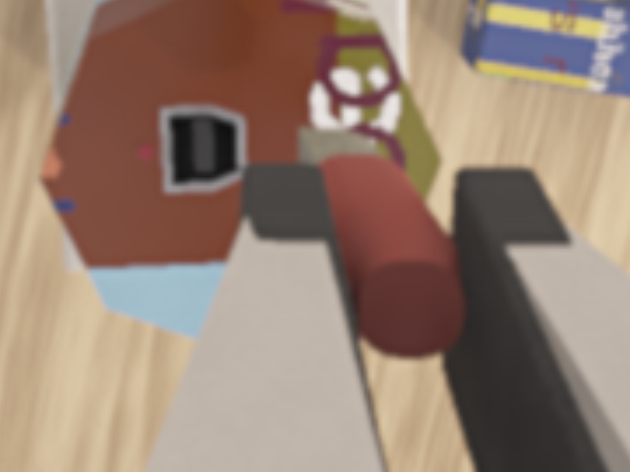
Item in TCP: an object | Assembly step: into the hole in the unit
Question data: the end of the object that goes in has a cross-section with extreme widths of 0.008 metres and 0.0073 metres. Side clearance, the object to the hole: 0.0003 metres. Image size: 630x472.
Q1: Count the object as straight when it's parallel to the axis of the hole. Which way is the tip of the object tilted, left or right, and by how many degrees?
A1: Left, 2.6 degrees

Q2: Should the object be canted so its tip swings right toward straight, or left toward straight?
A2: Right

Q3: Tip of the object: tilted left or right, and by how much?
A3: Left by 2.6°

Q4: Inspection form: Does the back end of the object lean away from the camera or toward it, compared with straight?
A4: The back end leans 5.3° toward the camera.

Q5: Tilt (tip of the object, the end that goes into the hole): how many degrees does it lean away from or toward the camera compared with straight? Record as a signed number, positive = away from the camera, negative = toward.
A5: 5.3°

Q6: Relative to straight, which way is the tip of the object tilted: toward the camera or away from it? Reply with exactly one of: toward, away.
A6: away

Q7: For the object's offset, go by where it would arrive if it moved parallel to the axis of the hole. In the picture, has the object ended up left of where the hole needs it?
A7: No

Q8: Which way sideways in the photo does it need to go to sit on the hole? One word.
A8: left

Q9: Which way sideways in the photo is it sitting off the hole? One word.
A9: right
